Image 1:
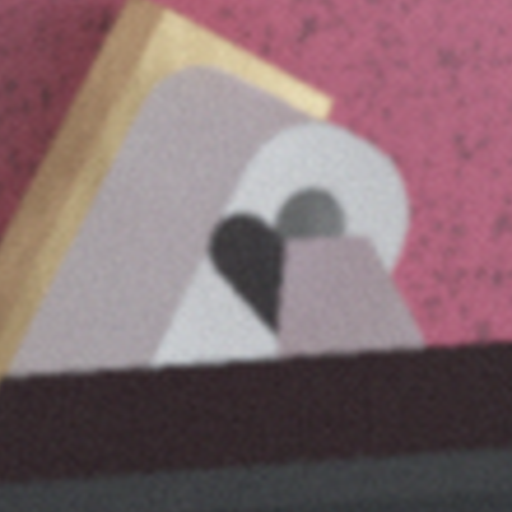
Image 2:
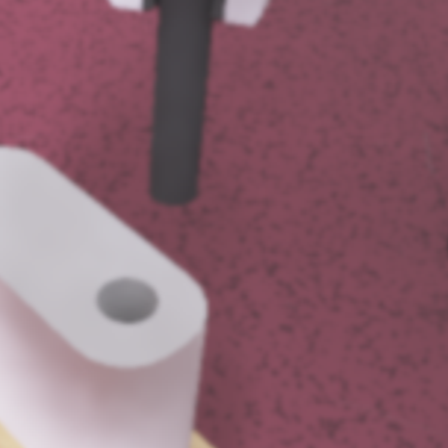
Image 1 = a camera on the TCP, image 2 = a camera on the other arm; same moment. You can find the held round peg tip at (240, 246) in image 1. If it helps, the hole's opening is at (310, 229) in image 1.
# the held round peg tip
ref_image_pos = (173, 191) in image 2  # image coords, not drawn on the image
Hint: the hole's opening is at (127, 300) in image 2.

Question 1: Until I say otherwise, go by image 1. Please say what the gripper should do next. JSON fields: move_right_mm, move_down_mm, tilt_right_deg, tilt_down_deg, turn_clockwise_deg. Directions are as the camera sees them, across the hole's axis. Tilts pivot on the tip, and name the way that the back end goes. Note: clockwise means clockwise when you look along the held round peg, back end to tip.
{"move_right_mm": 12.4, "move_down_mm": 2.3, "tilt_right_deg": 3, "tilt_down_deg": -1, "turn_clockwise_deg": 0}
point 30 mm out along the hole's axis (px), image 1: (431, 312)
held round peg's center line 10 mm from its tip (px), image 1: (271, 277)
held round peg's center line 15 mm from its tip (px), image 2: (179, 102)
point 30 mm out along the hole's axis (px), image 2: (135, 133)
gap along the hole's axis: 11.2 mm
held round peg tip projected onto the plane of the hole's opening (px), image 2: (168, 247)
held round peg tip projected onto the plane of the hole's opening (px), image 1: (205, 218)

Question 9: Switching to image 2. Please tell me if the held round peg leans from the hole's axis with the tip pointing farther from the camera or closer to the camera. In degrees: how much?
3° closer

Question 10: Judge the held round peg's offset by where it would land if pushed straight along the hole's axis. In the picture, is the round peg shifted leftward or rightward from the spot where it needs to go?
It's shifted rightward.

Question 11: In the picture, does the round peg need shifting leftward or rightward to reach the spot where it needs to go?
It needs shifting leftward.
